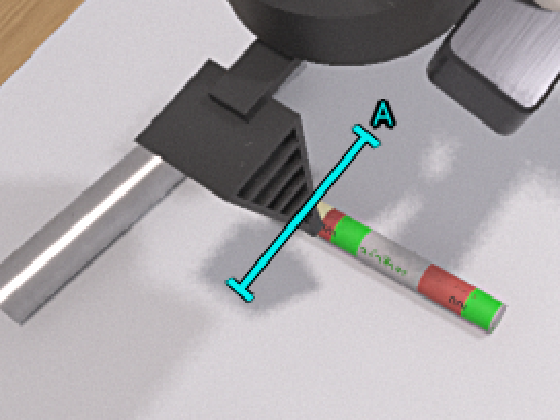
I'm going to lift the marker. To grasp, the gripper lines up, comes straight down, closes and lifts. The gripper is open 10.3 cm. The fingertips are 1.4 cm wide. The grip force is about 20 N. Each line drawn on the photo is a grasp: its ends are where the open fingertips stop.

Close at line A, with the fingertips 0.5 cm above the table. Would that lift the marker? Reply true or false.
true
